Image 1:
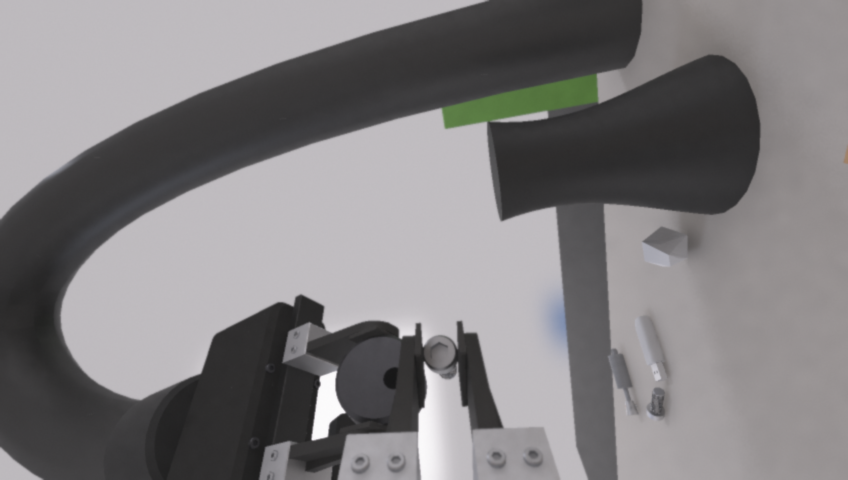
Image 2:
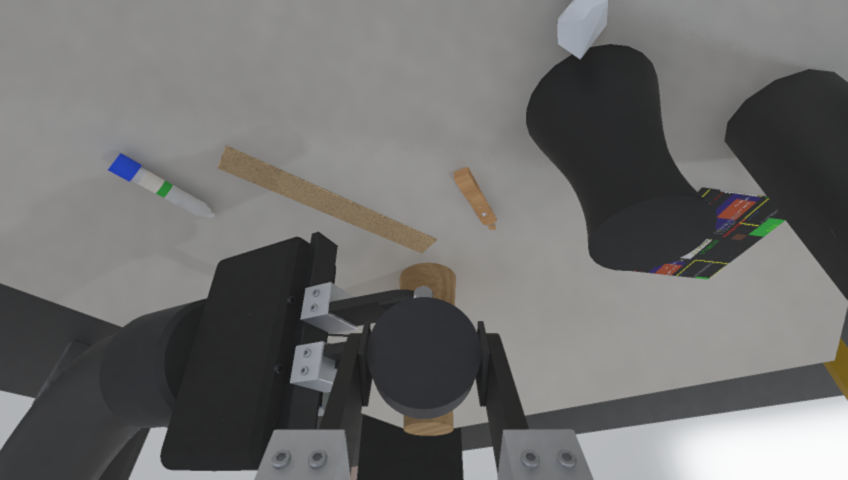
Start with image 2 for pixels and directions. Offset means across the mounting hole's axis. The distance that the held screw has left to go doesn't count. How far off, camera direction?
22.0 mm too far from the camera.
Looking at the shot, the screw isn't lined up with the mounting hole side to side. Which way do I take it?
Left
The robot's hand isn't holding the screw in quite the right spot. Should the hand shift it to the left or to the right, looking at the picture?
It should shift it to the left.
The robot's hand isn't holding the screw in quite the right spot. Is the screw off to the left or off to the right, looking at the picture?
It's off to the right.
